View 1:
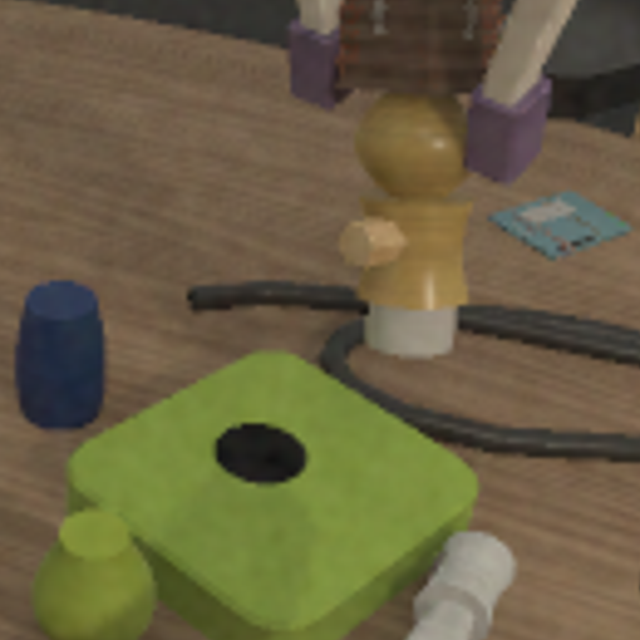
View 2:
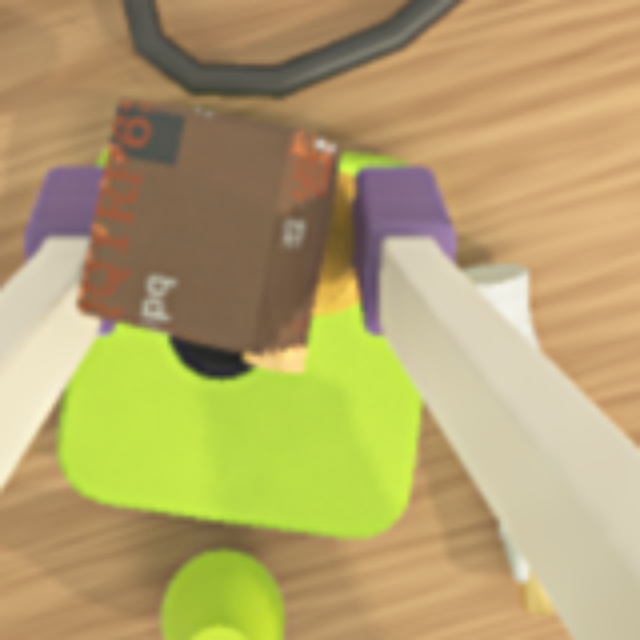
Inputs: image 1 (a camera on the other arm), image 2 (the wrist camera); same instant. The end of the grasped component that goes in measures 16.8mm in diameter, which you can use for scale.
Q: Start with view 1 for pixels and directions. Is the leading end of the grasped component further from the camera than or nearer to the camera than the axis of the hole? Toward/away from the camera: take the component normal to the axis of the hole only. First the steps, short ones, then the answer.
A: View 1: tip at (410, 345), hole at (260, 452)
View 2: tip at (330, 241), hole at (220, 326)
Let g be the gap along the axis, d the offset away from view 1's camera, and s the offset to the right in view 1
s ≈ 25.3 mm
In view 1 it looks 24.9 mm out along the axis: 0.77 g + 0.64 d - 0.04 s = 24.9
In view 2 it looks -15.3 mm out along the axis: 0.25 g - 0.79 d - 0.56 s = -15.3
Solving: g = 25.7 mm, d = 9.6 mm
Final answer: further
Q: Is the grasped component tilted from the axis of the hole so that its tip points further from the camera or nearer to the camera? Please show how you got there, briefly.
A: If it were straight, the grasped component would be seen about 57° from end-on
It's seen about 74° from end-on
Its back end leans 74 - 57 = 17° further from the camera, so its tip points nearer to the camera
Final answer: nearer
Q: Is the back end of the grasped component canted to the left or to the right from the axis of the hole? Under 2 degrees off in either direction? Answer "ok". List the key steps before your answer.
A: Tip at (410, 345)
50 mm back along its center line: (419, 87)
If it were straight, that would be at (460, 111)
The difference has a component of 40.7 px to the left
At about 5.62 px/mm, that's 40.7 / 5.62 = 7.2 mm
Its back end leans asin(7.2 / 50) = 8° that way, so its tip points to the right
Final answer: left
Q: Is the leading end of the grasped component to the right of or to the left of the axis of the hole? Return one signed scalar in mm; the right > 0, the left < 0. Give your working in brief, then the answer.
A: Tip at (410, 345), hole at (260, 452)
Gap along the axis ≈ 25.7 mm
Pushed straight in, it lands at (387, 446)
Its miss has a component of 123.8 px to the right
Scale that way ≈ 4.9 px/mm
Offset = 123.8 / 4.9 = 25.3 mm
Final answer: +25.3
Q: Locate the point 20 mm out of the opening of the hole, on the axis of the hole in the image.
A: (271, 373)
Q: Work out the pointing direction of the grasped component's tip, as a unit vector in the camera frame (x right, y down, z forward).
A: [0.00, 0.90, 0.43]
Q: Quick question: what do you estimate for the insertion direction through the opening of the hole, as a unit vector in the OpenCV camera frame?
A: [-0.10, 0.72, 0.69]
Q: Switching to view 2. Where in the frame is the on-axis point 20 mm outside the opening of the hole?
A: (215, 358)
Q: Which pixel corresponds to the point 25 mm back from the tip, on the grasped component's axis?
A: (291, 236)
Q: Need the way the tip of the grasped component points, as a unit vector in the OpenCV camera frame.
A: [0.29, 0.21, 0.93]
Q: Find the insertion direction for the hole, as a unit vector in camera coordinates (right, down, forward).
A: [0.02, 0.01, 1.00]
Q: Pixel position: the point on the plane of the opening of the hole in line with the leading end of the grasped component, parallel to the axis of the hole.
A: (323, 214)
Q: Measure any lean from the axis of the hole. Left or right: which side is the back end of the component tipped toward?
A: Left
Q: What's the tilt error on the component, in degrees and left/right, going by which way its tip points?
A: 15° right
